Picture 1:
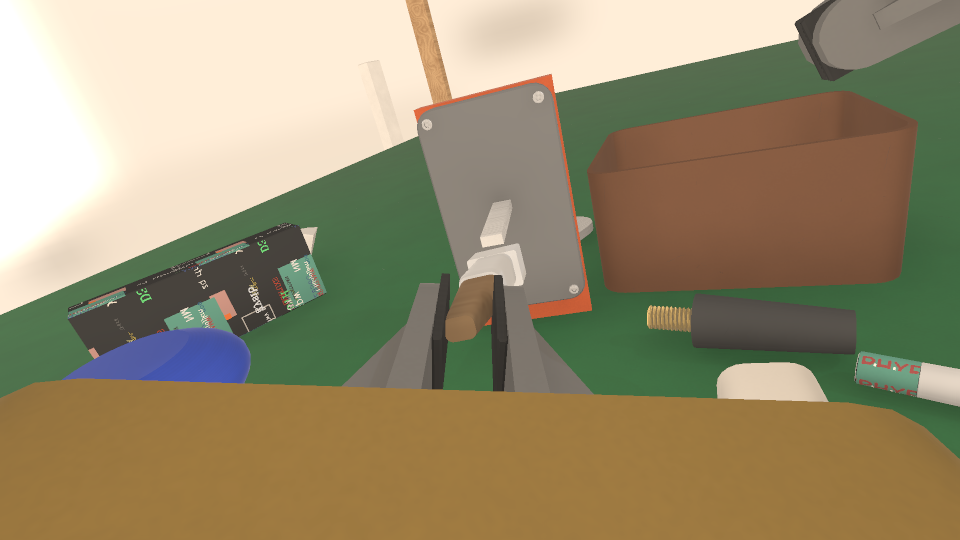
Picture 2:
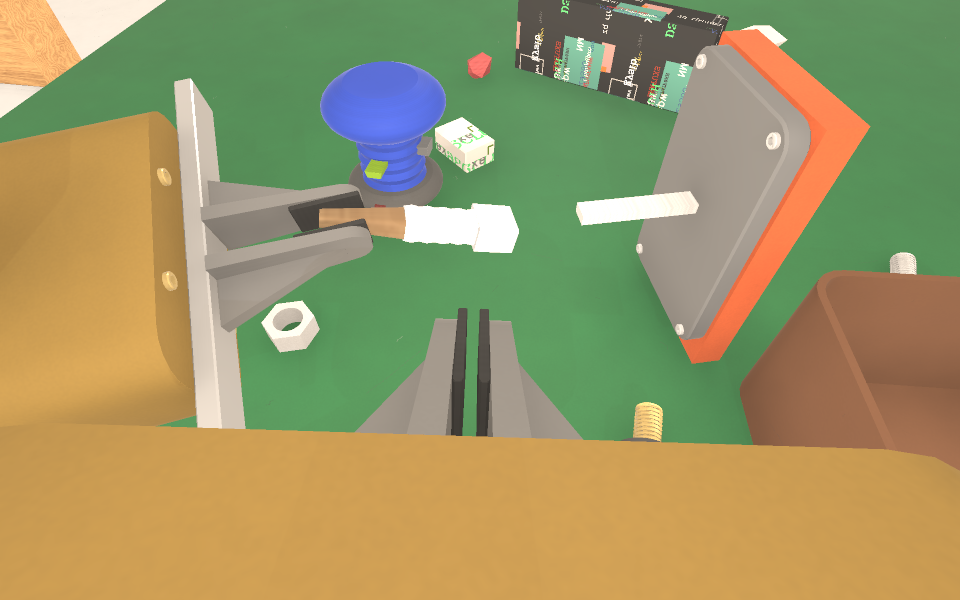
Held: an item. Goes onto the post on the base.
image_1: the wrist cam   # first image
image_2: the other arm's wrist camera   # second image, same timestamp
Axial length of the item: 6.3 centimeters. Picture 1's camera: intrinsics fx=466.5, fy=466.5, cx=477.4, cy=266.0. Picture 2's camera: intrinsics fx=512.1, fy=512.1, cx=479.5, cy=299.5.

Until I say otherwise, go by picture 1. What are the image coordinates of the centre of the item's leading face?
(500, 263)
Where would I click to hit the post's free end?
(491, 240)
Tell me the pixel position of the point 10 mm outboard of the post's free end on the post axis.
(488, 251)
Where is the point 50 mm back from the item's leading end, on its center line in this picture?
(472, 308)
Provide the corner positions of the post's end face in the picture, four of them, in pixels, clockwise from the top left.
(480, 237), (501, 233), (503, 243), (482, 247)
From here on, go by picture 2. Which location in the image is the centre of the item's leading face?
(510, 229)
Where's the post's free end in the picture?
(579, 213)
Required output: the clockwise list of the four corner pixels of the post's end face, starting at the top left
(577, 202), (583, 216), (581, 225), (575, 210)
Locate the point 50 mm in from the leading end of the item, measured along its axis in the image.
(361, 220)
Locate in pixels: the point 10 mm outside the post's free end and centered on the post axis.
(552, 216)
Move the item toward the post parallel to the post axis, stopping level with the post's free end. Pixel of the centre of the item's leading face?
(584, 221)
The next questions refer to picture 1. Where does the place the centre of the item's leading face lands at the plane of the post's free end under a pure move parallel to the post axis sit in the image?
(507, 233)
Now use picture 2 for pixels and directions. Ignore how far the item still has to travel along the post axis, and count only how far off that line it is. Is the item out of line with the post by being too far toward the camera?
Yes
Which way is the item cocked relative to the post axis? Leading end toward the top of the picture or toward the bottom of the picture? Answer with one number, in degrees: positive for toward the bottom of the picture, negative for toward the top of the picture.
9
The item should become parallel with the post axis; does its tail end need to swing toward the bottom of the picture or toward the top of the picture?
Down
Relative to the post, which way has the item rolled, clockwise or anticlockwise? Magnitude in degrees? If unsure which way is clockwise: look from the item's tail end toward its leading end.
Anticlockwise, 3°
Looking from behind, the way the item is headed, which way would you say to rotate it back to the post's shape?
Clockwise.
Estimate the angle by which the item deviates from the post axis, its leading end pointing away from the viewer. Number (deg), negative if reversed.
11
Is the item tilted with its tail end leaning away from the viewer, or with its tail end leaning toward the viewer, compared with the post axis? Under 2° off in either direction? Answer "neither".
Toward
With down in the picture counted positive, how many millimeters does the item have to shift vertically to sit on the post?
-3 mm
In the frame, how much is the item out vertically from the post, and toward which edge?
3 mm, toward the bottom edge
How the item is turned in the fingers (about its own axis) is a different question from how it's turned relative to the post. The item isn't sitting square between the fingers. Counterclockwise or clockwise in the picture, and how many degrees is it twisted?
Counterclockwise, 17°
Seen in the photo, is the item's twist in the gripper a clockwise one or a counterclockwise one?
It's a counterclockwise twist.
